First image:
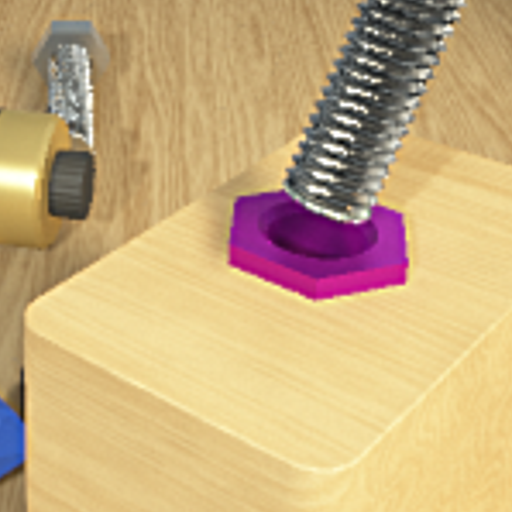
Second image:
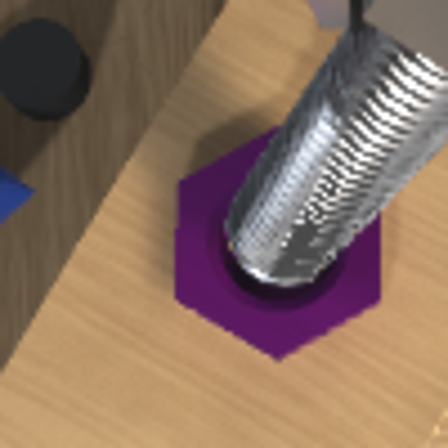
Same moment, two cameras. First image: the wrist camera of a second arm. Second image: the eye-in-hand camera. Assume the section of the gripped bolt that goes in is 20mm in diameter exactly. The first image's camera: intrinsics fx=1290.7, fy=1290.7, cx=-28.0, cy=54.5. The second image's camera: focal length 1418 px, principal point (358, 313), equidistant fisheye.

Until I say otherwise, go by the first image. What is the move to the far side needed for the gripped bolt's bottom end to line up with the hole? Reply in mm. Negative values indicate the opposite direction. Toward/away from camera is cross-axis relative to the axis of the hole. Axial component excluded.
-1

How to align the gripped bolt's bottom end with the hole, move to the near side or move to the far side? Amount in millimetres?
1 mm to the near side

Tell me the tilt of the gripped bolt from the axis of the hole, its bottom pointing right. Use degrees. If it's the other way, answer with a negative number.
-17.5

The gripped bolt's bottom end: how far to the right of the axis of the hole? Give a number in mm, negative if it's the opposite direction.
1

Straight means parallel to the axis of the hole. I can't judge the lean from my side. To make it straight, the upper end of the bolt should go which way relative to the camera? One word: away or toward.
toward

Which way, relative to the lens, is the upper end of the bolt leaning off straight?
Away from the lens
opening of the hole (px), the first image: (317, 228)
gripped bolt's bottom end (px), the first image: (323, 202)
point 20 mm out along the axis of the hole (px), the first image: (324, 144)
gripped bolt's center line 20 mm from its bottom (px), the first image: (360, 118)
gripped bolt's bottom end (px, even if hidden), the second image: (280, 231)
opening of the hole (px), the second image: (278, 240)
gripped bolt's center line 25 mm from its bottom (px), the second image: (320, 181)
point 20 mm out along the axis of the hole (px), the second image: (270, 220)
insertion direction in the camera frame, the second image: [0.01, 0.11, 0.99]
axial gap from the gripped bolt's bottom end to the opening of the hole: 6 mm
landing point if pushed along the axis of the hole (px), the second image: (282, 237)
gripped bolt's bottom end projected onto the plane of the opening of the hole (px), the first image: (321, 227)

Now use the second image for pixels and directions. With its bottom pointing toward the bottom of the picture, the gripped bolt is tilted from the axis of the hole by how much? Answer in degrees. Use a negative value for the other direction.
8.9

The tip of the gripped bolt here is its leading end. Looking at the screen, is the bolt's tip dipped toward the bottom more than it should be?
Yes
